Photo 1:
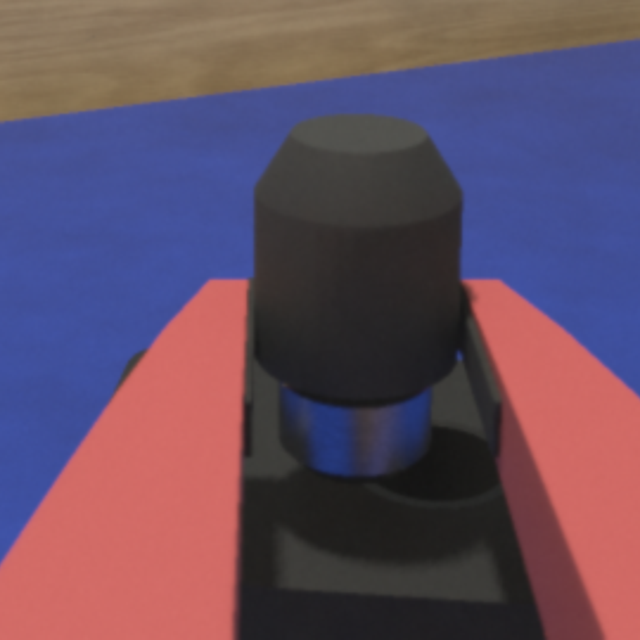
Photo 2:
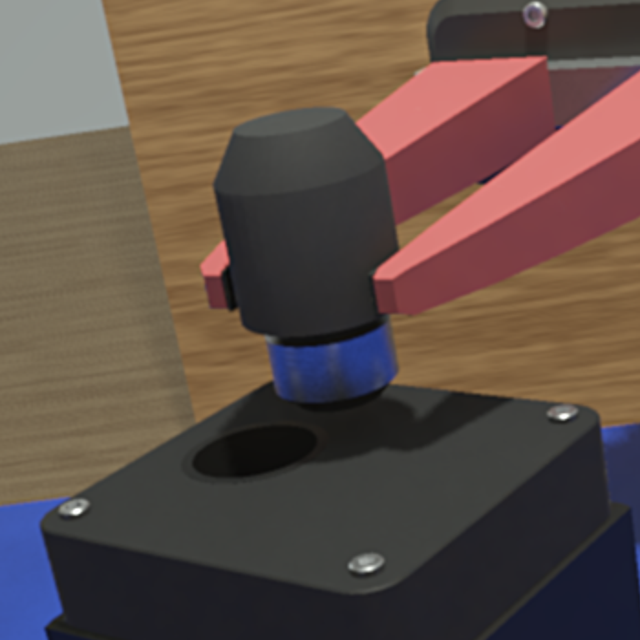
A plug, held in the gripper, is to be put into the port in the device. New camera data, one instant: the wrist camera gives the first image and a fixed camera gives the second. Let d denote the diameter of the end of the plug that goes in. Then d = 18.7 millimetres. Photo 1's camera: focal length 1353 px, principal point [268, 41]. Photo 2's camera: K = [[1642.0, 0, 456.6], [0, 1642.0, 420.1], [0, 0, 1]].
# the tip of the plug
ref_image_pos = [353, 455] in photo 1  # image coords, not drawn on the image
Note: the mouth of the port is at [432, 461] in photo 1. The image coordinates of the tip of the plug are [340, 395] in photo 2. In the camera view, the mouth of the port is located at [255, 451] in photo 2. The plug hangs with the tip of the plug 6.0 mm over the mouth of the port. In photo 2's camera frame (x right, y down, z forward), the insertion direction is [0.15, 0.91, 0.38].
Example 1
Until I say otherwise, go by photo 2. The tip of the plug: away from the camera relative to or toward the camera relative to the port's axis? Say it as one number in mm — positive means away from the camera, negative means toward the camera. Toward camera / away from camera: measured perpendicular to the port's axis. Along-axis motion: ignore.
0.6
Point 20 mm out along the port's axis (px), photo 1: [436, 319]
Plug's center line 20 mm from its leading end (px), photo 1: [356, 304]
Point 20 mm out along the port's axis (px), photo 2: [228, 325]
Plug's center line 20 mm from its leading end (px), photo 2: [316, 267]
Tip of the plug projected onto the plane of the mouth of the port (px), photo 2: [347, 431]
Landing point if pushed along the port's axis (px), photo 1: [353, 499]
